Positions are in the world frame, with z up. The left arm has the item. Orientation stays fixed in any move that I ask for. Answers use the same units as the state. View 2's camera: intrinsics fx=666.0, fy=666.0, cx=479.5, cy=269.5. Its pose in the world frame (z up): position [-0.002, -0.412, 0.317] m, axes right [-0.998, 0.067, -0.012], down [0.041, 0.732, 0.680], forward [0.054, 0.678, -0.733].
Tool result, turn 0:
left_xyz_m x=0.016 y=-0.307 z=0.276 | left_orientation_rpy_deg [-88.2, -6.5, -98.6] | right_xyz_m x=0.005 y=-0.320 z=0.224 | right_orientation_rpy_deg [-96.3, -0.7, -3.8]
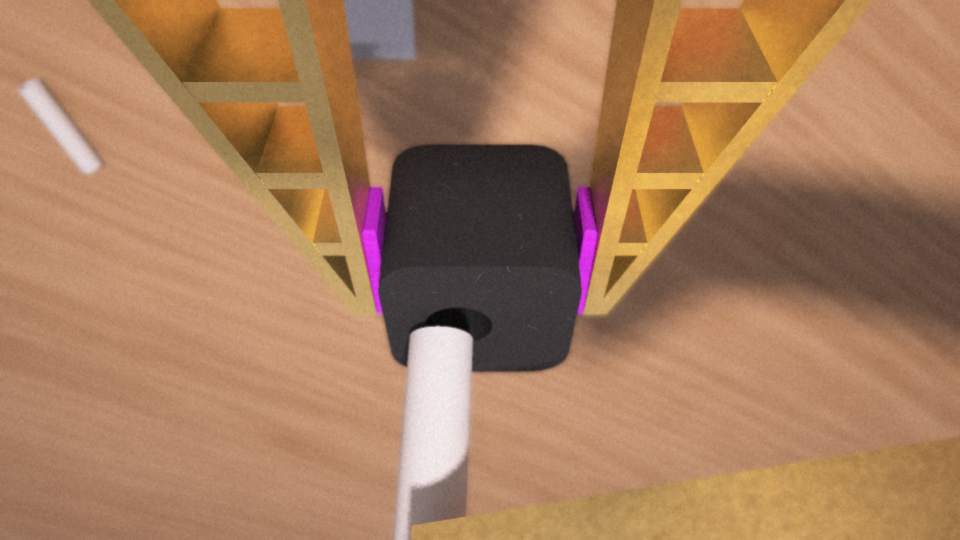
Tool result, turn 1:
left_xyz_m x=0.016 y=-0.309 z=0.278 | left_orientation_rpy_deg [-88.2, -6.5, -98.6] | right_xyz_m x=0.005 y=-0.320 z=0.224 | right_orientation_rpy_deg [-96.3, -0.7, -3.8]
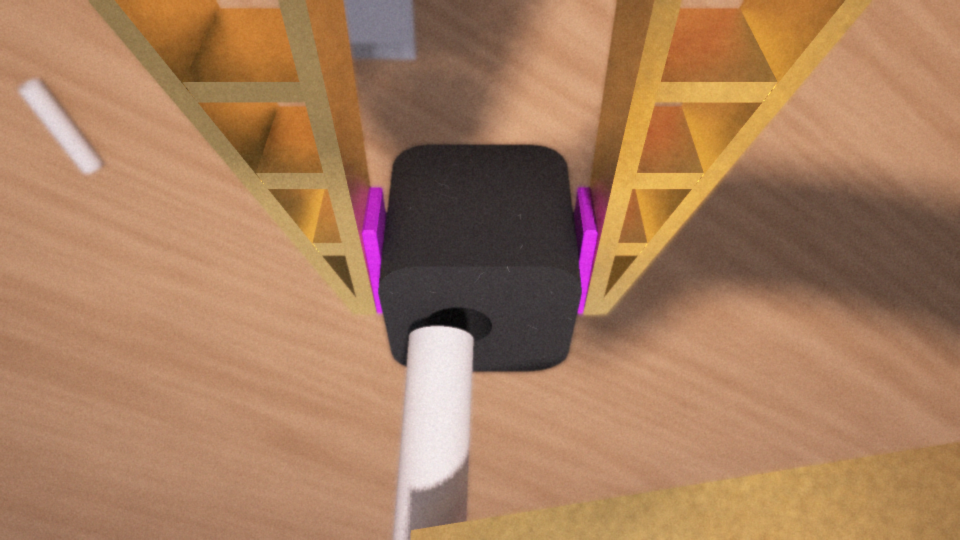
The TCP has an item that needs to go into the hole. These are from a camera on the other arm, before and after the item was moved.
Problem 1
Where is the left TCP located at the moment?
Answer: x=0.016 y=-0.309 z=0.278

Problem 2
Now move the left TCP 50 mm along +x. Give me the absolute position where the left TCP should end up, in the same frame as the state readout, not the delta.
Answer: x=0.066 y=-0.309 z=0.278

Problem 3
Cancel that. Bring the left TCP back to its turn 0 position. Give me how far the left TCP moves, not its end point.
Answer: x=0.000 y=0.002 z=-0.002
